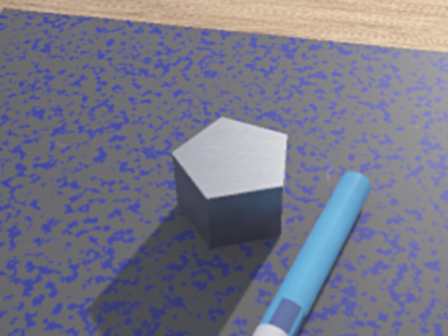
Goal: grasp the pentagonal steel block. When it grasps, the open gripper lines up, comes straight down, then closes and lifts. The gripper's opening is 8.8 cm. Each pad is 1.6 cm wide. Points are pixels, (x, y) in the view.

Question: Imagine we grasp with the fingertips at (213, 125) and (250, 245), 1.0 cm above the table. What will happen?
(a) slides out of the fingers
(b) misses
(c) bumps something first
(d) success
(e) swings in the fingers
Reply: d
